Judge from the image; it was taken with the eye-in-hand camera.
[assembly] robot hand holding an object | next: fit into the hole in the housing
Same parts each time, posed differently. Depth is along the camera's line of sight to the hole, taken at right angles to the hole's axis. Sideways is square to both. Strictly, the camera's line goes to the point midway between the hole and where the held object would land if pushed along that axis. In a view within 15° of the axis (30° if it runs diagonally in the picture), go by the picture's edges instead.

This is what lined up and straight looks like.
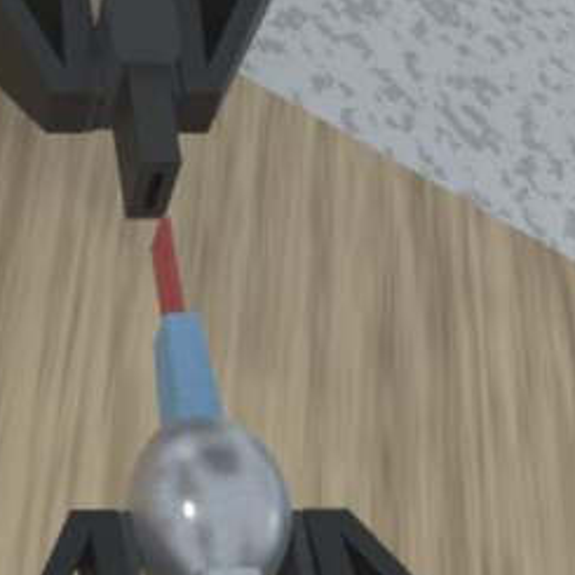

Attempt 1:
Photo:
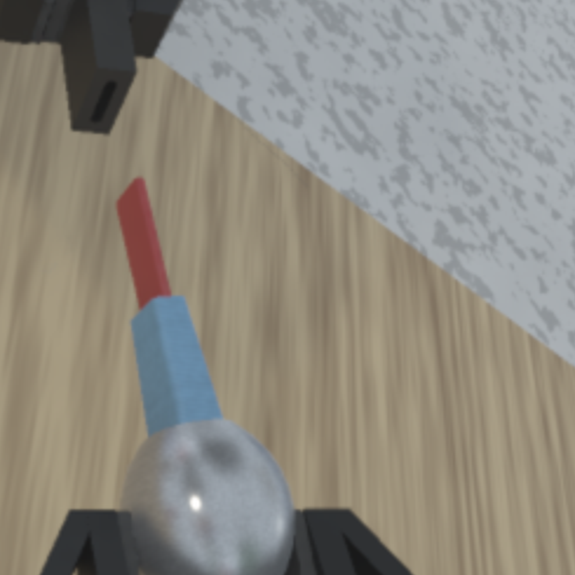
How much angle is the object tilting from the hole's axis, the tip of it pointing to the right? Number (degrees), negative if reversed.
-4.2
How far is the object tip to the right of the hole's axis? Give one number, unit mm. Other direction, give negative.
1.2
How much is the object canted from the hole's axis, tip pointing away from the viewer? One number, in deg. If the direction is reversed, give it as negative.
-16.3
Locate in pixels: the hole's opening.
(103, 102)
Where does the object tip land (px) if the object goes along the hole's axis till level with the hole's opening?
(114, 92)

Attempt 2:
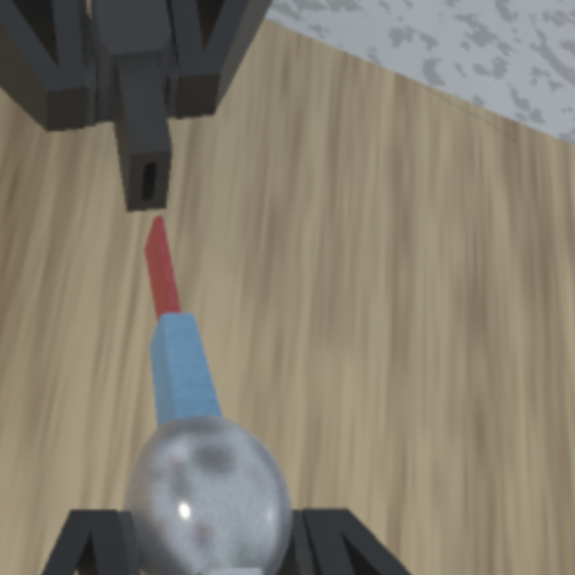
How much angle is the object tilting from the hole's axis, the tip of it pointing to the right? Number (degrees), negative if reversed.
-1.1
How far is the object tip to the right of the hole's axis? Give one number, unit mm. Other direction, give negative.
-0.3
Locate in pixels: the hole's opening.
(149, 182)
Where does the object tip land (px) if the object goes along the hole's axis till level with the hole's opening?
(147, 196)

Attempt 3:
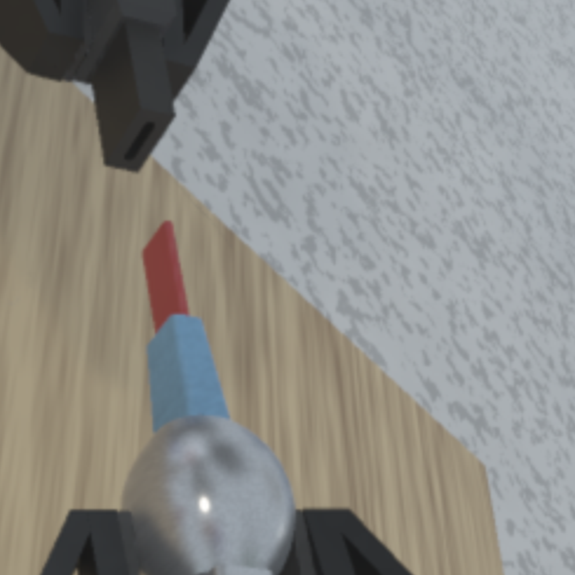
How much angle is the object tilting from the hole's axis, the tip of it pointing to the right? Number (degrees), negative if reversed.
0.0
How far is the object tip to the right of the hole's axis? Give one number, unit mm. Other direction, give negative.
0.0
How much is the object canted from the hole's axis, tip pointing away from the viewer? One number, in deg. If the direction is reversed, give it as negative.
-0.1
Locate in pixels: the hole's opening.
(139, 141)
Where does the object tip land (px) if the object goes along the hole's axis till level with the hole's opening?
(139, 141)

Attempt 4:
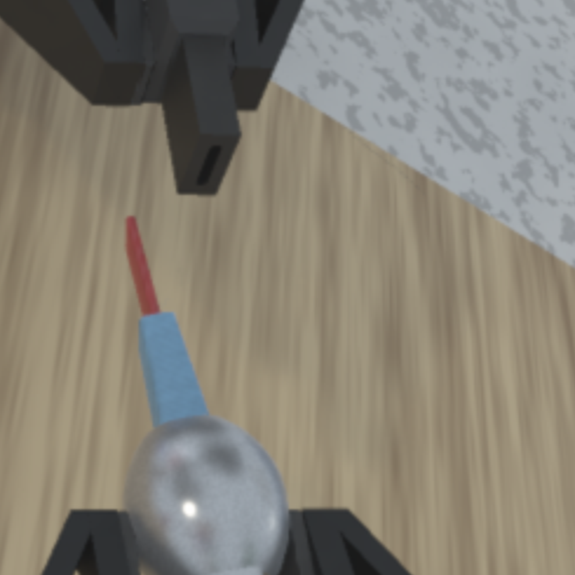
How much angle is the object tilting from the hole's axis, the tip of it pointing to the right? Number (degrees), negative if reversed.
-4.9
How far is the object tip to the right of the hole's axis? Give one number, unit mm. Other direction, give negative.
-8.3
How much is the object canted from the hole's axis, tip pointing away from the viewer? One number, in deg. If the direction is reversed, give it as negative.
-2.1
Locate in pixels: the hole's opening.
(208, 165)
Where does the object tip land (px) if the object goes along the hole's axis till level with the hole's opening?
(124, 193)

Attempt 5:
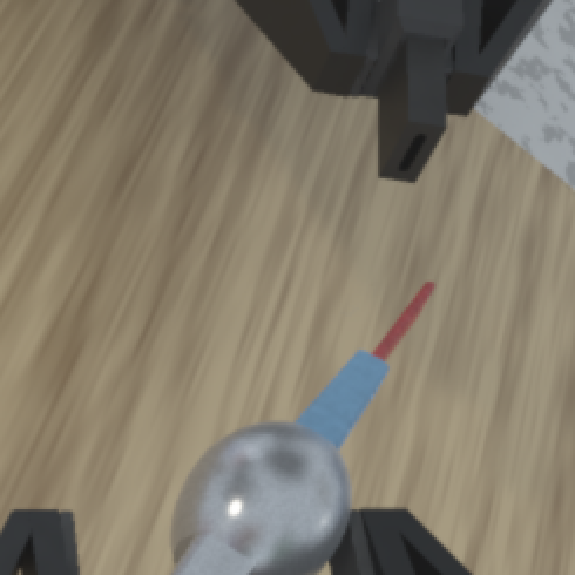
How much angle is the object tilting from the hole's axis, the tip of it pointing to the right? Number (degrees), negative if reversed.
25.3
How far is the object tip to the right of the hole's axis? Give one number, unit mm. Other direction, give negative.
0.6
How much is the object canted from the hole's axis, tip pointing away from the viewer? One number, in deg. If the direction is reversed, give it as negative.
12.7
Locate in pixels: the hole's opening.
(412, 153)
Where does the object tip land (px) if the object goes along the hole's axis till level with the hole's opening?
(417, 135)

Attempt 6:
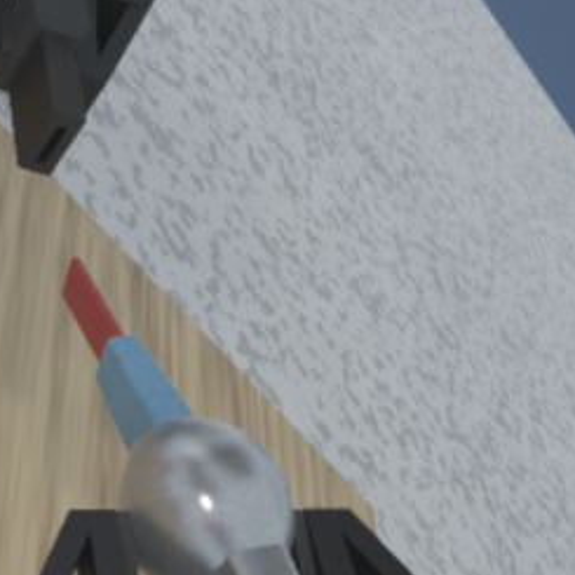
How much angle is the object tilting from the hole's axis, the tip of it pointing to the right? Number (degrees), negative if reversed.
-15.4
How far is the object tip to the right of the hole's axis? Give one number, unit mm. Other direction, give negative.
0.0
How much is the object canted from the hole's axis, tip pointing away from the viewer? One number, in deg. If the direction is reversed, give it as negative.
2.5
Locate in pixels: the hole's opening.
(51, 145)
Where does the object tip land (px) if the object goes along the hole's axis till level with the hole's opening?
(51, 144)

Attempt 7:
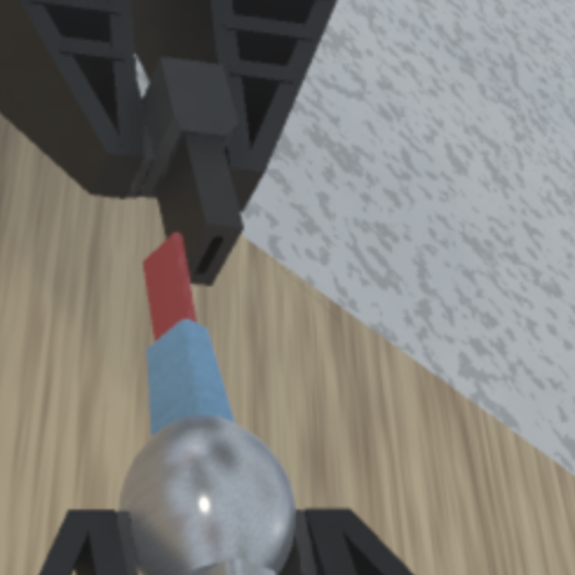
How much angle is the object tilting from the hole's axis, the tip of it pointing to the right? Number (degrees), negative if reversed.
2.0
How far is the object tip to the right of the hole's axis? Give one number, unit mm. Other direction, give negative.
-4.3
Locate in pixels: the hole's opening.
(209, 255)
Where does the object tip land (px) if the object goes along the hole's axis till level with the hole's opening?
(161, 247)
